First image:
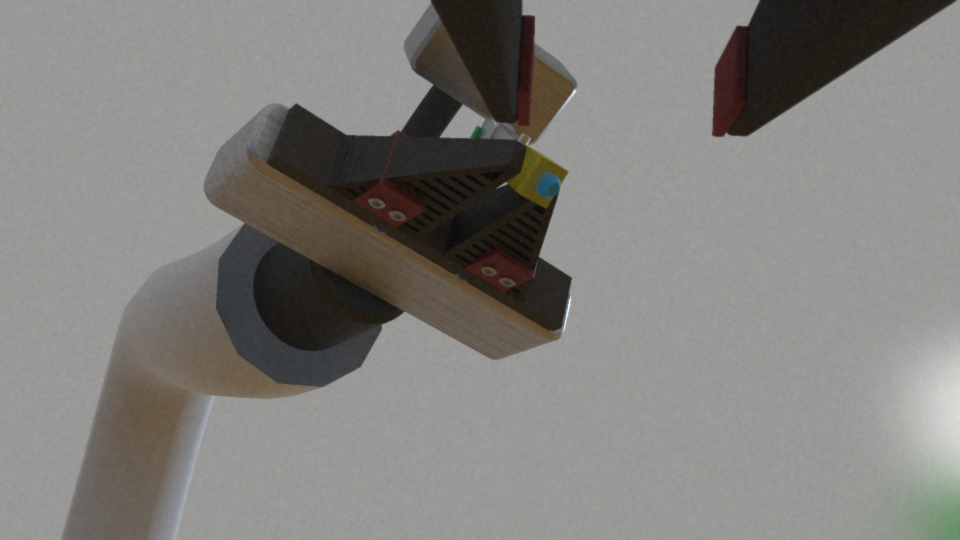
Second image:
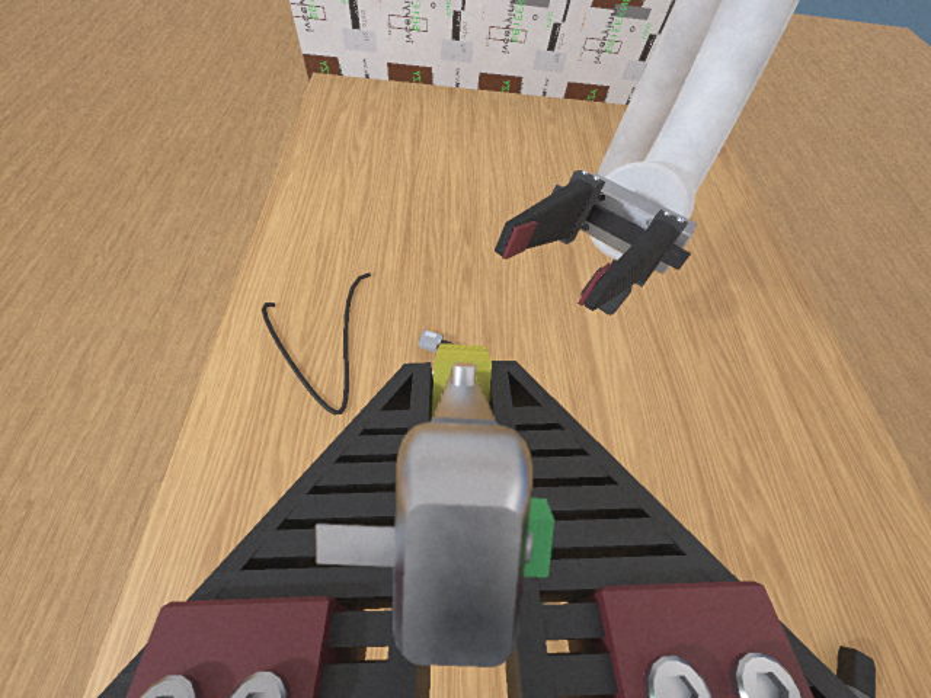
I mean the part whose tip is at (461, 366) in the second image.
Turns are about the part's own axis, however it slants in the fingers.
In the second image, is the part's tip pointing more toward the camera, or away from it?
Away
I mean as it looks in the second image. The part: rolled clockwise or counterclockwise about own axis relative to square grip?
Clockwise
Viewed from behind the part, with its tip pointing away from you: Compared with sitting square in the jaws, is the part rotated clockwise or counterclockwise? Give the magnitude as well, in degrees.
4° clockwise
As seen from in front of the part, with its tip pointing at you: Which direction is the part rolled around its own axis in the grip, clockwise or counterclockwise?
Counterclockwise
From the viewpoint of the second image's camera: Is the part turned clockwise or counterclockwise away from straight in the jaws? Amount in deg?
4° clockwise
